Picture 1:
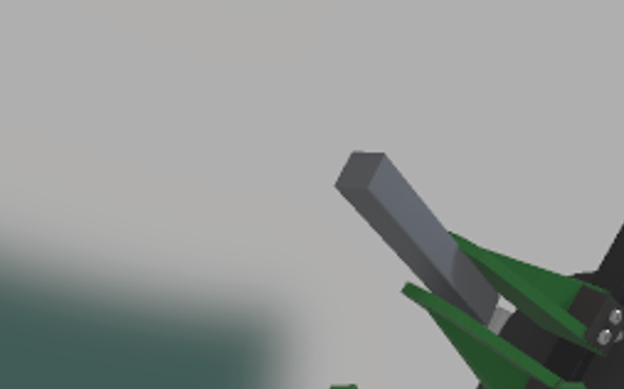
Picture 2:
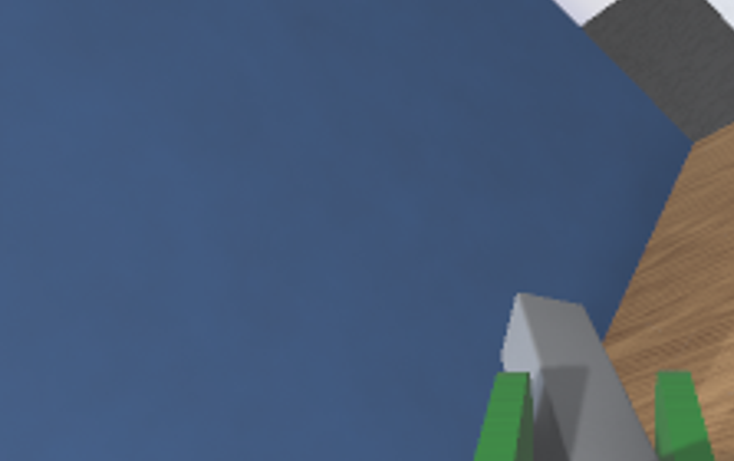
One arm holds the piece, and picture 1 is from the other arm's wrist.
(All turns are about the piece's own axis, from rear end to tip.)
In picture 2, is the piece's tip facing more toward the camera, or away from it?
Away
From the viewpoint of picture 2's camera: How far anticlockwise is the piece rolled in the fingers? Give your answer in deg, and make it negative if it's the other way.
-15
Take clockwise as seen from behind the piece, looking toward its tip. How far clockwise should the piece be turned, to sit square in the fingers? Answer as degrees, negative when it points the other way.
-15
